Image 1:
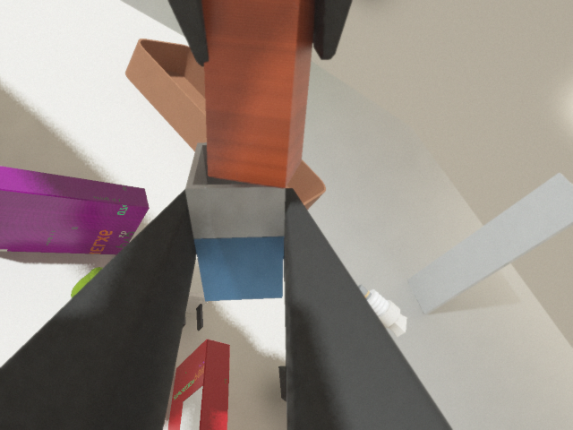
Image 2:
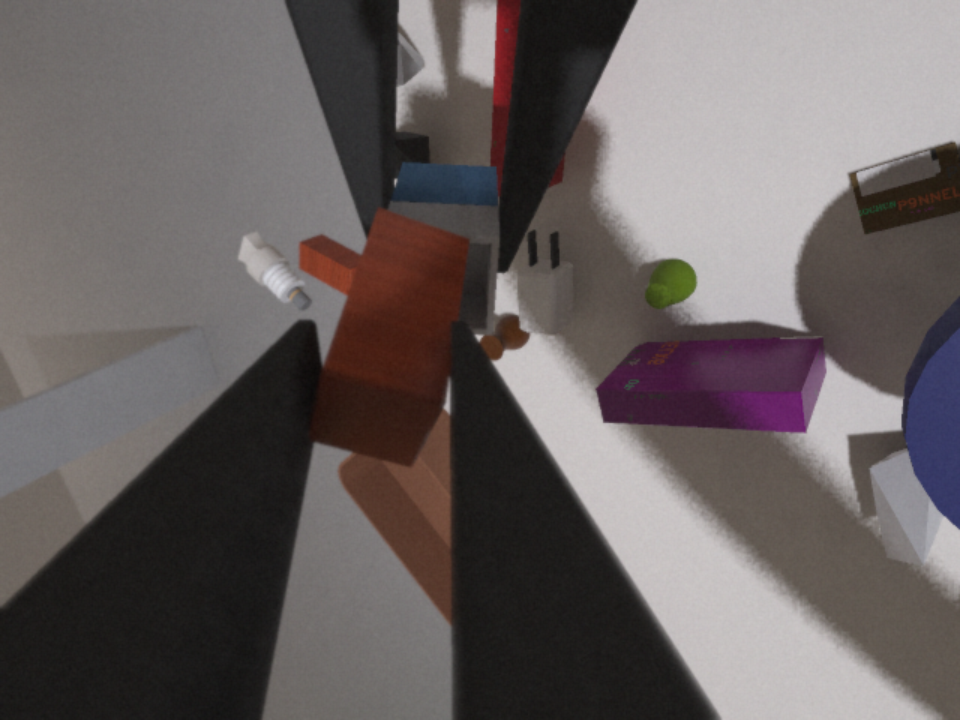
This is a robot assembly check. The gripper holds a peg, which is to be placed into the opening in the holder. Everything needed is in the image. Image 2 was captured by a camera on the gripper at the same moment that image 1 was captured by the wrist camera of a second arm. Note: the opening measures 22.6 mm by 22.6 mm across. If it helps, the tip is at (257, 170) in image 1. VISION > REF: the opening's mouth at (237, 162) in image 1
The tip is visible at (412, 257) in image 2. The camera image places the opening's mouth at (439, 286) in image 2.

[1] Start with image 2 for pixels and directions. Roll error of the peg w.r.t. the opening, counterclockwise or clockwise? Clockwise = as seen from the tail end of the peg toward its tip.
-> clockwise
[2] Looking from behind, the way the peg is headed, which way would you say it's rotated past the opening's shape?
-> Clockwise.
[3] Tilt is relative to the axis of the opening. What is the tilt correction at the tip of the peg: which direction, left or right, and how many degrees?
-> Left, 2°
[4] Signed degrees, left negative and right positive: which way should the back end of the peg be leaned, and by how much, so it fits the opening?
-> +2°
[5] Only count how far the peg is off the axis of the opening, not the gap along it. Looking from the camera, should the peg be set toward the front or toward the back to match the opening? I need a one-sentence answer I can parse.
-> It should be set toward the back.
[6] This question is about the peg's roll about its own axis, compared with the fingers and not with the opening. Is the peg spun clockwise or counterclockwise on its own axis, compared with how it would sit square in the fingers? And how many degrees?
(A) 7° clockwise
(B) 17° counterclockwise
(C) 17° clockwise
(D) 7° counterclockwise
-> C
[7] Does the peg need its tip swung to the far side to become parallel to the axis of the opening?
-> yes
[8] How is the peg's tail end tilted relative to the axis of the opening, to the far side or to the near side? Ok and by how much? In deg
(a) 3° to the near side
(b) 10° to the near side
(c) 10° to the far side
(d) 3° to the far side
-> c
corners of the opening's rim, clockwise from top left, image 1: (202, 145), (274, 144), (278, 183), (192, 185)
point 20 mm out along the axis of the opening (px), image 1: (232, 94)
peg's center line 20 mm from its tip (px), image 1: (260, 92)
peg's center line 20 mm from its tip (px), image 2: (397, 318)
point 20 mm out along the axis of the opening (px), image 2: (434, 335)
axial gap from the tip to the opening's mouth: 2 mm
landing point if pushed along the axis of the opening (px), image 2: (413, 252)
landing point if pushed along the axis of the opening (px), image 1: (258, 177)
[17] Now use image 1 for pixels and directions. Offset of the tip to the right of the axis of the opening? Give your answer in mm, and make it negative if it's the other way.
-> +6
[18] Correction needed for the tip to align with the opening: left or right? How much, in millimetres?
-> 6 mm left
